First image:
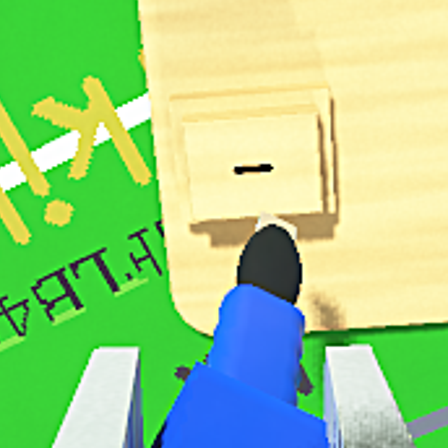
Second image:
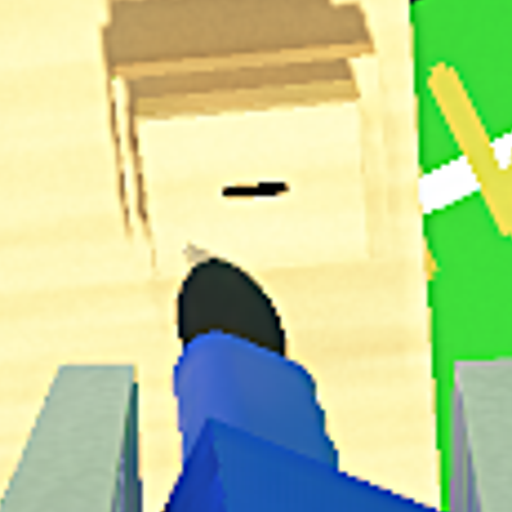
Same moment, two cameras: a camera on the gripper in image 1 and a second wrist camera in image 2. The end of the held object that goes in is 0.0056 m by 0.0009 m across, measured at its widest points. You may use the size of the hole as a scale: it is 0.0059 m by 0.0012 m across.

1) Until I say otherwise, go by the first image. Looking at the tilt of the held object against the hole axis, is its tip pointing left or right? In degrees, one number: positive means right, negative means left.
4
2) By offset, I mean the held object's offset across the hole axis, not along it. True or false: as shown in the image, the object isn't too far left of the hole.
True
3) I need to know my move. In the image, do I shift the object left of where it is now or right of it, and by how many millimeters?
Left of it, 3.5 mm
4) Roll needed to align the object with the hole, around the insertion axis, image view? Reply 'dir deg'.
ccw 31
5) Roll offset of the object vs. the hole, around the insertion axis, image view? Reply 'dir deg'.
cw 31
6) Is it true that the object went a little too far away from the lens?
Yes
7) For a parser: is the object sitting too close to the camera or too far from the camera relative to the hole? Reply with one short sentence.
It is too far from the camera.
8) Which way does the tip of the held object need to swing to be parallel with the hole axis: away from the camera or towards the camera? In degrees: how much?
away, 3°
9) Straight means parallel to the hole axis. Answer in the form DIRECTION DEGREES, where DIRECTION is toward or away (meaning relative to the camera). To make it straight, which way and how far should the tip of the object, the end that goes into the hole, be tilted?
away 3
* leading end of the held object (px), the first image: (278, 221)
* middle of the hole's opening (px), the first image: (253, 169)
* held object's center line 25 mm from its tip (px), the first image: (265, 302)
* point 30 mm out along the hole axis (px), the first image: (251, 237)
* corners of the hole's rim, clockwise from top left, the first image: (233, 166), (272, 163), (273, 171), (234, 174)
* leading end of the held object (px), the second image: (214, 259)
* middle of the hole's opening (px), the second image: (255, 190)
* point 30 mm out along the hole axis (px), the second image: (260, 313)
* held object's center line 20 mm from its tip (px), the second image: (233, 342)
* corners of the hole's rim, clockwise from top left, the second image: (222, 186), (287, 181), (288, 193), (223, 199)
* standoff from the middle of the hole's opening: 20.7 mm
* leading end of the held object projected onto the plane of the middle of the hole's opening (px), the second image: (216, 179)
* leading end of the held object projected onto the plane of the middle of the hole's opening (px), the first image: (276, 176)
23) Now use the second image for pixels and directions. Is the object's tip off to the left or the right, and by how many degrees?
The left, 4°
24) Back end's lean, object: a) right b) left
a
